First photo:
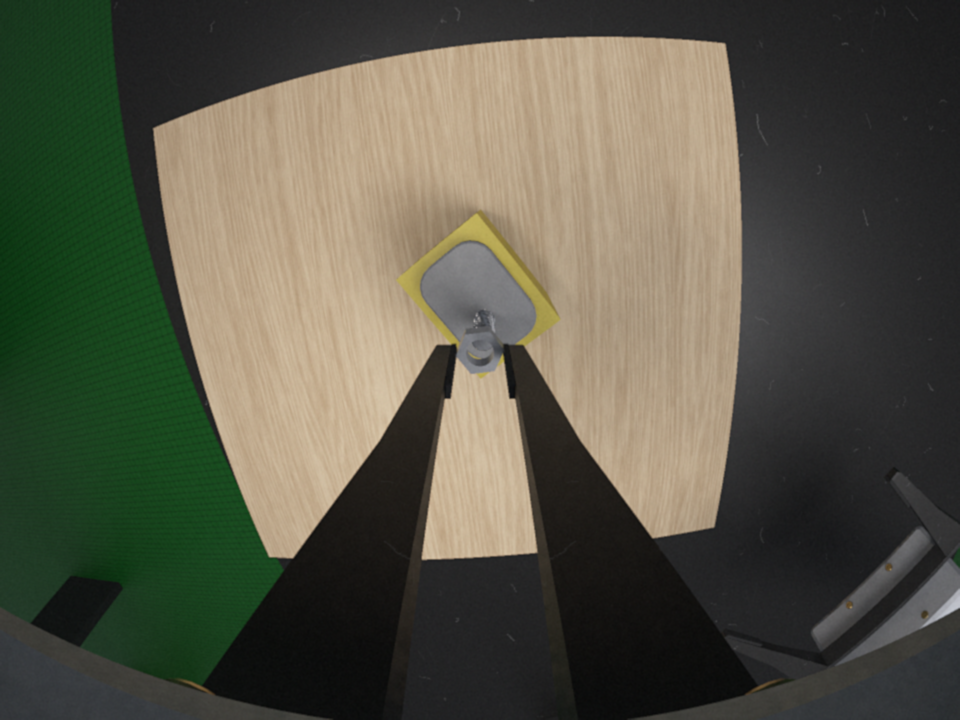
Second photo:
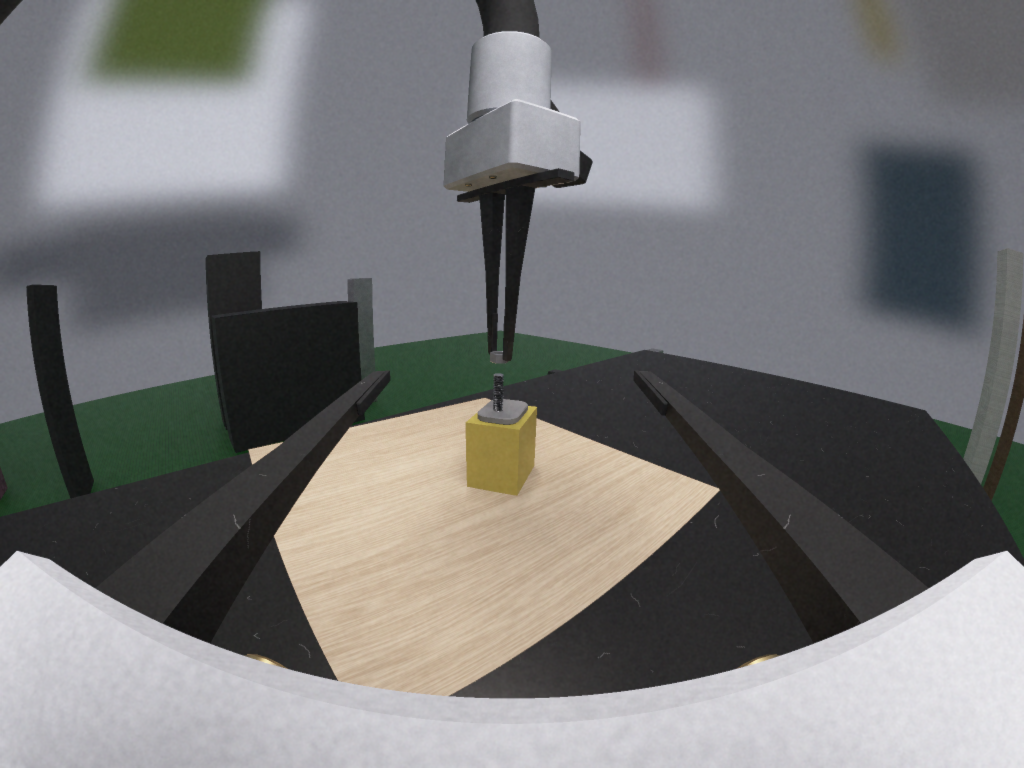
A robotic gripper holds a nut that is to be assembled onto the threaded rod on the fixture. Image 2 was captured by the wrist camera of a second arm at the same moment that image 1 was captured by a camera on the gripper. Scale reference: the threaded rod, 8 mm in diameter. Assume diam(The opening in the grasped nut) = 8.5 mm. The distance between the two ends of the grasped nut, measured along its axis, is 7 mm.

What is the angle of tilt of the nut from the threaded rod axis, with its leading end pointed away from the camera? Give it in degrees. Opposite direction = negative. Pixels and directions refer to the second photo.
2

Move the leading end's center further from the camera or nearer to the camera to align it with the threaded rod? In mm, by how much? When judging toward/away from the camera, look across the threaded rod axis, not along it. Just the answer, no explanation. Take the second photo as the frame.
nearer, 1 mm

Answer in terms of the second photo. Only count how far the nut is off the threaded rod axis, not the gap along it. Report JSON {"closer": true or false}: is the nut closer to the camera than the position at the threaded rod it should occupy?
{"closer": false}

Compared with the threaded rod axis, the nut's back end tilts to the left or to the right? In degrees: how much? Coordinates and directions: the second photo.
right, 1°

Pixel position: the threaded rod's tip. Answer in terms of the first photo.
[483, 340]

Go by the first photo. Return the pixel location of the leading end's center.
[479, 346]

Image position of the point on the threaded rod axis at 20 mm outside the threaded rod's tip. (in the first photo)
[481, 360]

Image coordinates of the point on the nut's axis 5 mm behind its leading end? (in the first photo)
[480, 351]

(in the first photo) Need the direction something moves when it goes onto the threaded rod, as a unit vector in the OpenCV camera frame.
[0.03, -0.34, 0.94]

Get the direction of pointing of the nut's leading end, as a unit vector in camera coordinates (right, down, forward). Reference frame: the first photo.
[-0.01, -0.34, 0.94]

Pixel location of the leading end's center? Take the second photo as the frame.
[499, 361]

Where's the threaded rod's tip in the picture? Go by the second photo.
[498, 374]

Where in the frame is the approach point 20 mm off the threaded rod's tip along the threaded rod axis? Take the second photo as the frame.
[498, 348]

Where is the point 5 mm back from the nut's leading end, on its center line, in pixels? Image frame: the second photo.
[499, 355]

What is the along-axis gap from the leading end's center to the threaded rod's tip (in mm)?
10 mm

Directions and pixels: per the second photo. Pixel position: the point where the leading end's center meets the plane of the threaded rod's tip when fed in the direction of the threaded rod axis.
[499, 374]

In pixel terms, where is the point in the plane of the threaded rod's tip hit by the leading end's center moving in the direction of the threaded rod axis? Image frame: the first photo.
[480, 337]

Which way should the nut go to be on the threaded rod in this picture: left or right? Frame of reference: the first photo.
right

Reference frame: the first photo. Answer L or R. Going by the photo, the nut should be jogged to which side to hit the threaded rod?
R
